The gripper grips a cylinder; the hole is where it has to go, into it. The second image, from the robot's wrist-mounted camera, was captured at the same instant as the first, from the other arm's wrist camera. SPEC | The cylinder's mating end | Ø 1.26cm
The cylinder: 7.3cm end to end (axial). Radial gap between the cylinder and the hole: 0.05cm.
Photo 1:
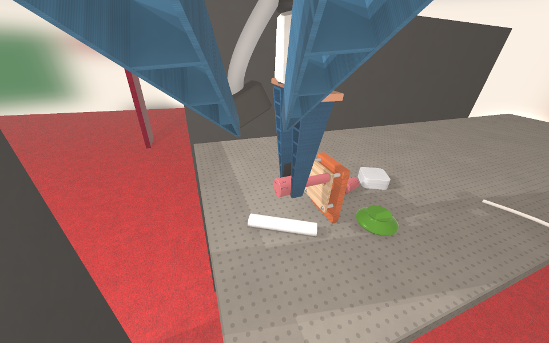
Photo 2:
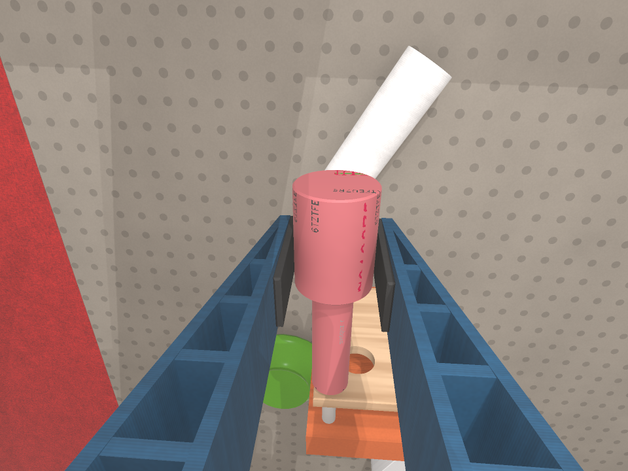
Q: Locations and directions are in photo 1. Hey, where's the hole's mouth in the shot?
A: [322, 181]
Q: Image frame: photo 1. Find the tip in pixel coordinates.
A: [327, 177]
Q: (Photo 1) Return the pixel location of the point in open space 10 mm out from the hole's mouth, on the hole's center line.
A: [316, 182]
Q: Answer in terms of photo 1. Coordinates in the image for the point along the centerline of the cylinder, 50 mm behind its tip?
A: [293, 184]
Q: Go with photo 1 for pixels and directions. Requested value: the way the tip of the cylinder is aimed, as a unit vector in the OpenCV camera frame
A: [0.92, -0.16, 0.35]
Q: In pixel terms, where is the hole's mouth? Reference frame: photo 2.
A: [356, 359]
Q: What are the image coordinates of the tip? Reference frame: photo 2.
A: [329, 379]
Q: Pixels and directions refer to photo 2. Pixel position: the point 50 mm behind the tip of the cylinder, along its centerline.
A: [334, 258]
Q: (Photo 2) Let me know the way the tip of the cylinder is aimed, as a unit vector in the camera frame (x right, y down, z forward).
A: [0.00, 0.88, 0.47]
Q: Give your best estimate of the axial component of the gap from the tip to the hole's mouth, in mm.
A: 2 mm
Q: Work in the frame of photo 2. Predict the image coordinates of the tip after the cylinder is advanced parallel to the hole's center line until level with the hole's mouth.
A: [329, 383]
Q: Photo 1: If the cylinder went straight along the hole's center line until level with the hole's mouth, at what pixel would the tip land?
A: [328, 177]
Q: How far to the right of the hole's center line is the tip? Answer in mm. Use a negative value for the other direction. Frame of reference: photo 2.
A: -9
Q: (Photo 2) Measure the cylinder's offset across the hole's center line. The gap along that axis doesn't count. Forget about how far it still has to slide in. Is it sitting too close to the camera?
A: Yes
